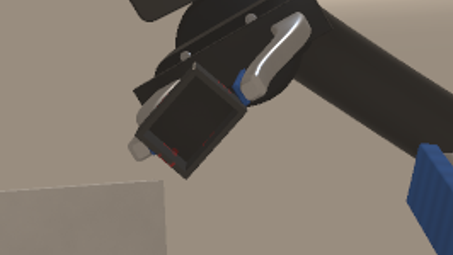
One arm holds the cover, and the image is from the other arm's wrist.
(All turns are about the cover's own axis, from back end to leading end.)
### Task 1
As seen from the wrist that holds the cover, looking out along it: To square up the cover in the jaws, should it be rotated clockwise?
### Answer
No
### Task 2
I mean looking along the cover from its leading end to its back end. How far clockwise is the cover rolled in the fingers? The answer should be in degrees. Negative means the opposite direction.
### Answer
-19
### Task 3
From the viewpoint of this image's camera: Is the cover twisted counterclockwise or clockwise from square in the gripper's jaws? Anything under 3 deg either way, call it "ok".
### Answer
Counterclockwise
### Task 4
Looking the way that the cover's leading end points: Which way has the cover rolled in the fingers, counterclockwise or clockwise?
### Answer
Clockwise
